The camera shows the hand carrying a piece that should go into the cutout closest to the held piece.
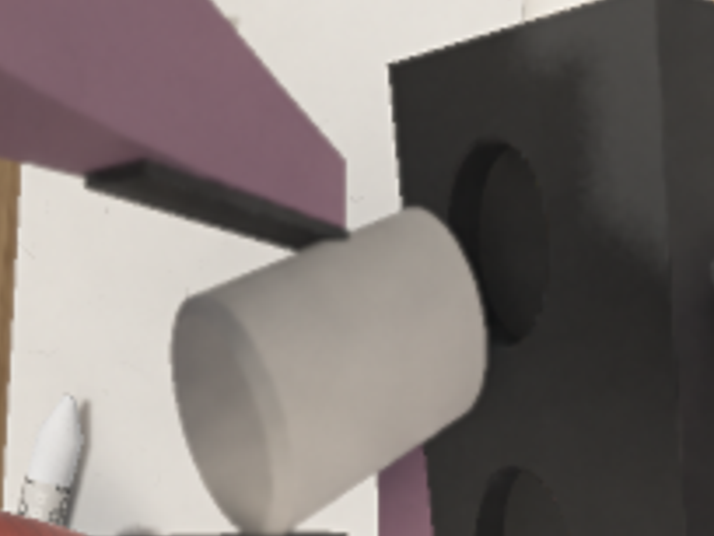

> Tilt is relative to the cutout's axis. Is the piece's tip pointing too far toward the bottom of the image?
No
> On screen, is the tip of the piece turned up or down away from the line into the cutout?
up
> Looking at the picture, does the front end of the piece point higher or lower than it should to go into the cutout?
higher
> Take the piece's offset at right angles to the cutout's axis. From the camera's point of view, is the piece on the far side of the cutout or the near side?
The near side
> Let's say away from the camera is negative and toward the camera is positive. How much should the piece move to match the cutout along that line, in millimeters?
-3 mm
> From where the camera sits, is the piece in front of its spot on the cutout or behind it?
in front
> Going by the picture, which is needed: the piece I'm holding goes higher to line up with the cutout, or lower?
higher
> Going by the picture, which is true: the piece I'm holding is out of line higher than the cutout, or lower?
lower
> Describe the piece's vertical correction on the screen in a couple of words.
Move it up
